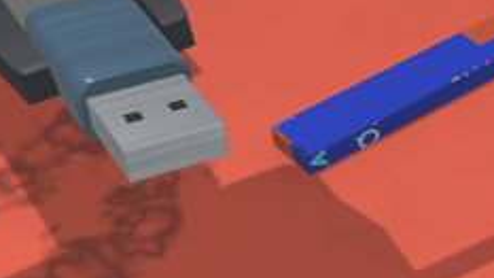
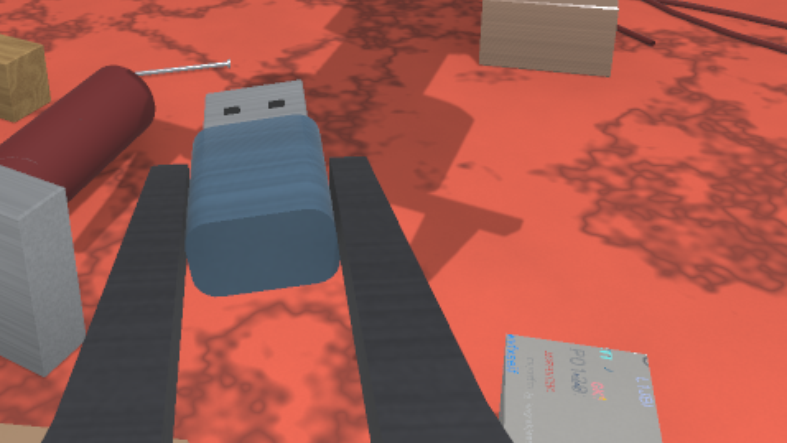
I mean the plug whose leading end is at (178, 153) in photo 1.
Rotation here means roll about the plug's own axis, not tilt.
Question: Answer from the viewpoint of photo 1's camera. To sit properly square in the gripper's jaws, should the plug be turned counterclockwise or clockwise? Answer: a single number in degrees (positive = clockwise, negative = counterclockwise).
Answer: -6.7

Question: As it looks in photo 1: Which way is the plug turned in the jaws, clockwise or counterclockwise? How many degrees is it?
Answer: 6.7 degrees clockwise

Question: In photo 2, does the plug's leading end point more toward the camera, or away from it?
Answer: Away

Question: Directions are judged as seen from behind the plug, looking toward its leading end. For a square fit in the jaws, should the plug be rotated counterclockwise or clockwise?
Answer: Clockwise

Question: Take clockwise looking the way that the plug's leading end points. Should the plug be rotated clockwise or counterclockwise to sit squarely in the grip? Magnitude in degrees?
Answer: 6.7 degrees clockwise
